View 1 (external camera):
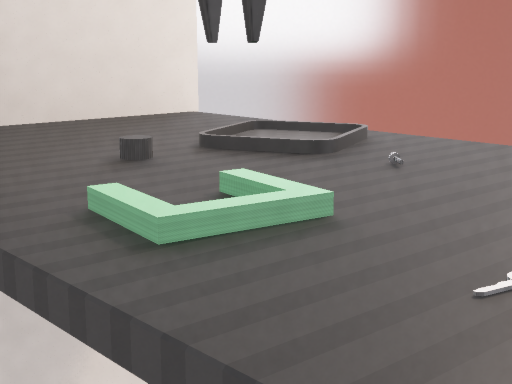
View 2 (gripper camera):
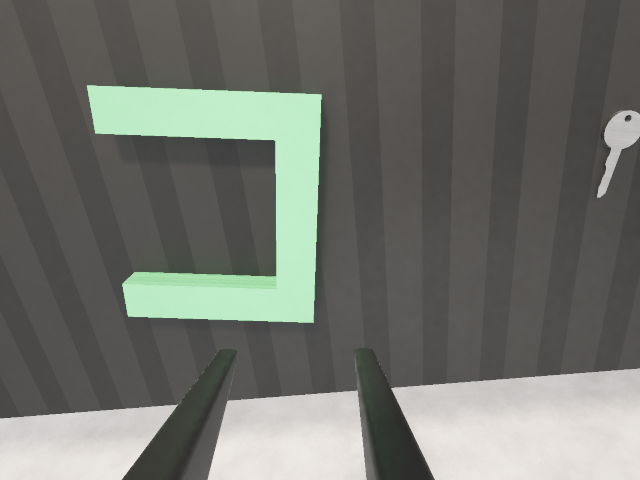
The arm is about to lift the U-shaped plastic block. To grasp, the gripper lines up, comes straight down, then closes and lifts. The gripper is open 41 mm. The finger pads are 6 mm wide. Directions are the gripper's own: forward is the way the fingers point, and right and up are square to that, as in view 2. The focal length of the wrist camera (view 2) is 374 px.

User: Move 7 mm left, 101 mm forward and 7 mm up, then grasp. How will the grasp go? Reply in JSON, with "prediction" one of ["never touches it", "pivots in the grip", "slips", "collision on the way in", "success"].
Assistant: {"prediction": "never touches it"}

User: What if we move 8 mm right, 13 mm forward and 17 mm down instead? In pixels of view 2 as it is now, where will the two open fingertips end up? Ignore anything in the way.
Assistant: [268, 368] and [371, 368]

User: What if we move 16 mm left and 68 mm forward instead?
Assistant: [234, 269] and [312, 269]

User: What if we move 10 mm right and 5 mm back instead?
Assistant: [263, 364] and [384, 363]

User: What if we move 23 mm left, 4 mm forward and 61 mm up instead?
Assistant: [144, 181] and [280, 180]

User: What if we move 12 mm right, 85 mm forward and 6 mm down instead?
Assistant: [291, 265] and [363, 264]

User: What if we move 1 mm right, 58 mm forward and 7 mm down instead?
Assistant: [265, 291] and [346, 290]

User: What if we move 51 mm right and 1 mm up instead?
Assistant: [383, 352] and [501, 351]

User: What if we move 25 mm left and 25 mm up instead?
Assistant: [154, 292] and [279, 291]
